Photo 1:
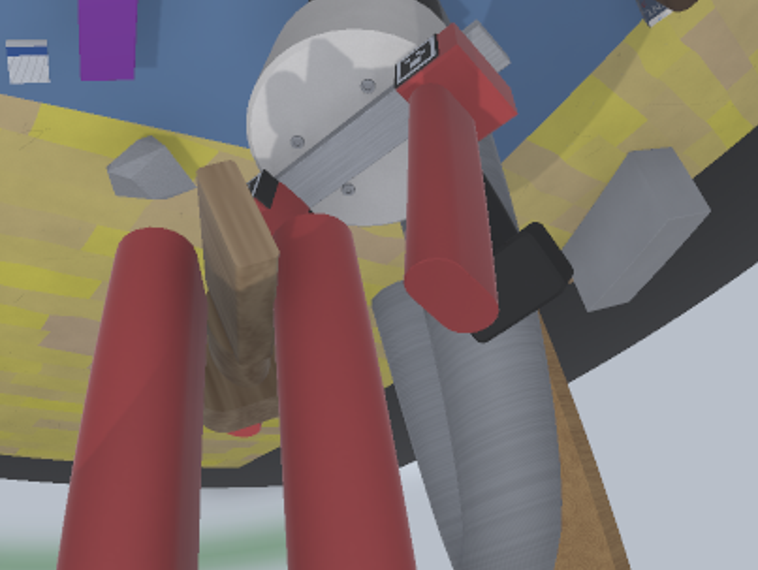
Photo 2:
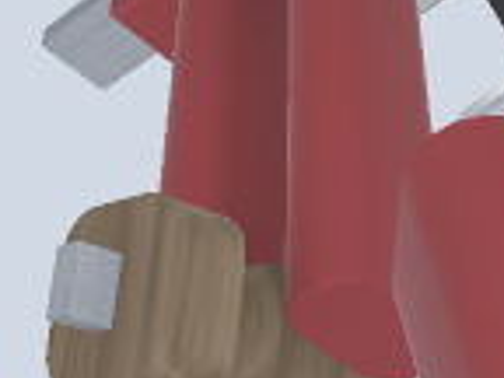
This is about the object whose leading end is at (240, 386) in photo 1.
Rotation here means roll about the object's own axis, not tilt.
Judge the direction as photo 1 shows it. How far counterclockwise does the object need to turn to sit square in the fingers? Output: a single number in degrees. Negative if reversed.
-18
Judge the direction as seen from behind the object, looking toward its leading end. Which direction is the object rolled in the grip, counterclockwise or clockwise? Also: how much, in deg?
18 deg counterclockwise
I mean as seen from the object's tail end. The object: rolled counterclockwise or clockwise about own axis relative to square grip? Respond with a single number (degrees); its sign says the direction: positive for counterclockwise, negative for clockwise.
+18
